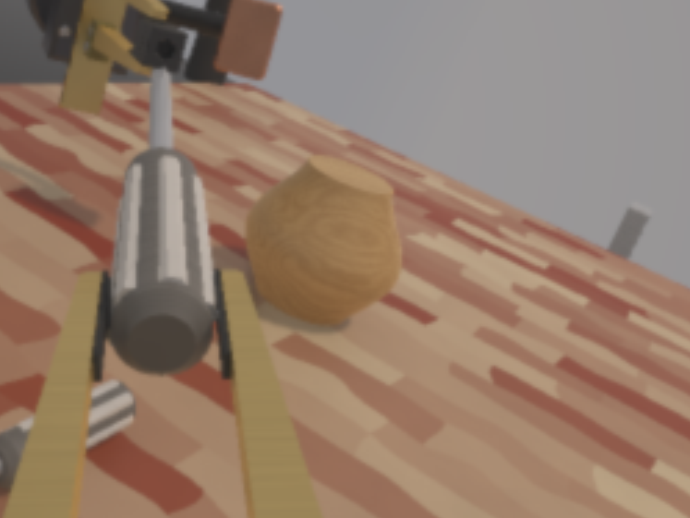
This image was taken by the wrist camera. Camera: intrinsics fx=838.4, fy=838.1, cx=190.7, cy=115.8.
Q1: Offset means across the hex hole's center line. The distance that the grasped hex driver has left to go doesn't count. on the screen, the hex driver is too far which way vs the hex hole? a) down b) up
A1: a

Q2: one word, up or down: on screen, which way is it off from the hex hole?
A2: down

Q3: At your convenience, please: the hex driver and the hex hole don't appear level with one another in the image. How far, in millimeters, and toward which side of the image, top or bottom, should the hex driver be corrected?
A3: Toward the top, 6.9 mm

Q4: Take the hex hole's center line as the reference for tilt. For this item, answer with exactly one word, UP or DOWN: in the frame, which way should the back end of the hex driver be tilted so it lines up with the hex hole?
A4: UP

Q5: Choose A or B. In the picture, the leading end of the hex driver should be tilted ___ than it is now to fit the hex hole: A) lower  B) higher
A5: A

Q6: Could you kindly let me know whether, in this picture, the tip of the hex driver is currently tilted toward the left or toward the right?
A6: The tip is tilted toward the right.

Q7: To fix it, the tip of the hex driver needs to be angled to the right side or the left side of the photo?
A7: It needs to be angled to the left side.

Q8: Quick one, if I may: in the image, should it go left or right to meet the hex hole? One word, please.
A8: right

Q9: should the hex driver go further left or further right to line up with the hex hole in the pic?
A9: further right

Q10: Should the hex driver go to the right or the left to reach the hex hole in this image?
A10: The right
